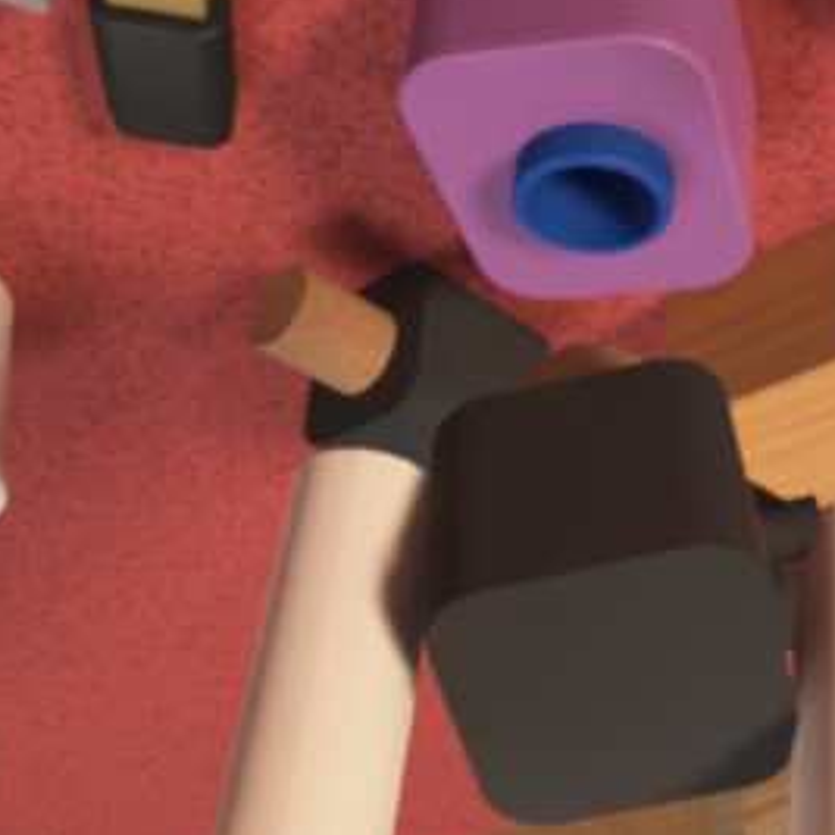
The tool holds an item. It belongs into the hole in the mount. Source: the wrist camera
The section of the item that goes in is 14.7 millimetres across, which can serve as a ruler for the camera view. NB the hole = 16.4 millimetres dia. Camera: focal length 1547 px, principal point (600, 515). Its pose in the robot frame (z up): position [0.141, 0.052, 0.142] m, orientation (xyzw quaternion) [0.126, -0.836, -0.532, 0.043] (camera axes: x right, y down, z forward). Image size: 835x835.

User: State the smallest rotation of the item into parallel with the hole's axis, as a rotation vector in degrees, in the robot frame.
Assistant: [-28, 0, 0]
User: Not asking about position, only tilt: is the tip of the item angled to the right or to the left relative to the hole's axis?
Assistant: Left
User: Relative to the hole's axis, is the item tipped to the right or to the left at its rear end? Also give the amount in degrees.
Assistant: Right, 5.6 degrees
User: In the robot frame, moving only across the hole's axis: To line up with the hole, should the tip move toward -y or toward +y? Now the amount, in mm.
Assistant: +y, 9.7 mm
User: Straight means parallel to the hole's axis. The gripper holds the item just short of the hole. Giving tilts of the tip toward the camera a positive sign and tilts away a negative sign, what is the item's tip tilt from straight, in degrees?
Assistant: -27.3°
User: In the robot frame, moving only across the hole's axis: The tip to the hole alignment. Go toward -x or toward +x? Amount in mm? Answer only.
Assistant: -x, 0.8 mm
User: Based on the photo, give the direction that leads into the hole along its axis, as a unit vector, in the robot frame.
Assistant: [0.00, 0.00, -1.00]
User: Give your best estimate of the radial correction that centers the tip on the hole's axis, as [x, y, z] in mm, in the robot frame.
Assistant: [-0.8, 9.7, 0.0]
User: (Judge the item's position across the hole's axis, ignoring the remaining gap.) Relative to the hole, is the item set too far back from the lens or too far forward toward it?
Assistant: Too far forward toward the lens, 9.6 mm.
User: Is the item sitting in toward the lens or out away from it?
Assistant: in
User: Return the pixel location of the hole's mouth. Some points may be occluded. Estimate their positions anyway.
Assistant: (591, 209)
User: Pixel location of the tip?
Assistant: (588, 399)
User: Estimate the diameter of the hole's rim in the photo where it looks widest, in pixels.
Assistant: 136 px
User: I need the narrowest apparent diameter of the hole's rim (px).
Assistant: 83 px
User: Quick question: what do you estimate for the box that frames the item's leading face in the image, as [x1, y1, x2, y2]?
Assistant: [523, 342, 654, 452]
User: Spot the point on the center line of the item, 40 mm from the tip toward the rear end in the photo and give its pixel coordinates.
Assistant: (616, 656)
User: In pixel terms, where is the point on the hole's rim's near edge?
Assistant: (594, 166)
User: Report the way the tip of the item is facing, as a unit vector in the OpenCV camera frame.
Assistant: [-0.06, -0.61, 0.79]
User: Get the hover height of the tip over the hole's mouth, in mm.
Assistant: 31.6 mm
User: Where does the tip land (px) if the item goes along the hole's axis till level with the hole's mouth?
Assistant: (606, 159)
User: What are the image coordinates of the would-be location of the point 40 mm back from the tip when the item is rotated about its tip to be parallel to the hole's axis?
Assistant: (561, 766)
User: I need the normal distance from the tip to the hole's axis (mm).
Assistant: 9.7 mm
